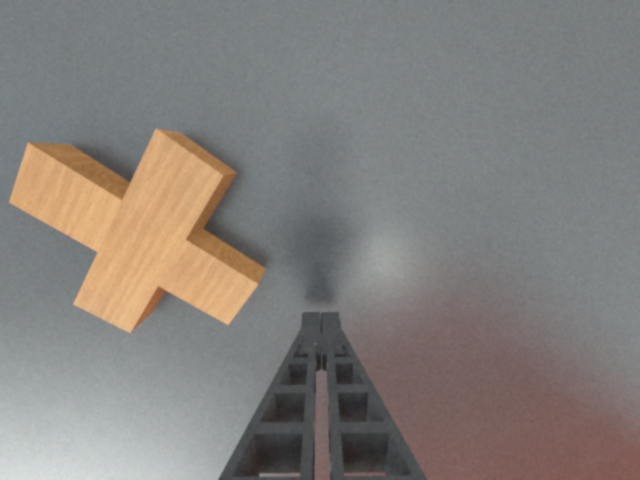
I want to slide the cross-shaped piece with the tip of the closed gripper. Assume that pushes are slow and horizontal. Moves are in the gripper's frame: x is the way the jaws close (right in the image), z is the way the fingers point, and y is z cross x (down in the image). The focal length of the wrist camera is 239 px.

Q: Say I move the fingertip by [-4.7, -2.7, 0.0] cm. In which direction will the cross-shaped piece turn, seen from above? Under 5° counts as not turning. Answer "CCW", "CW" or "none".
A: none
